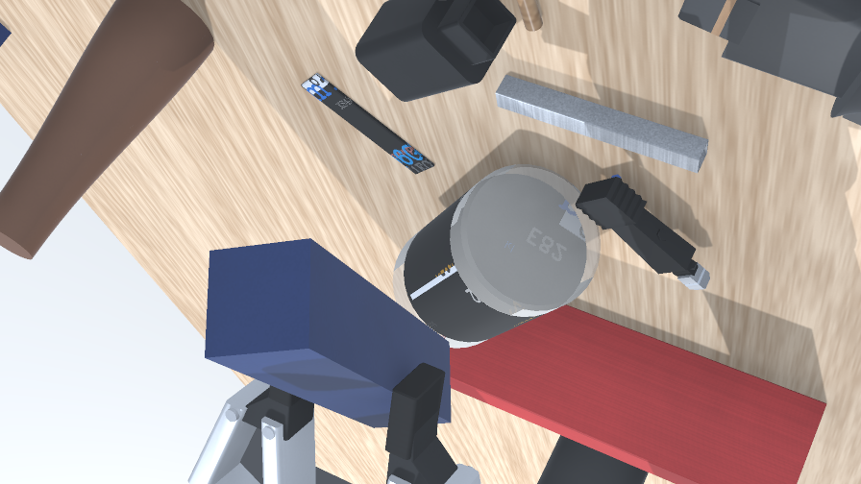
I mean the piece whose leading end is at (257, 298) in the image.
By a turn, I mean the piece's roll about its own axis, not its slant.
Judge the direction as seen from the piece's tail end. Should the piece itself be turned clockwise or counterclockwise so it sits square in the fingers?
Counterclockwise
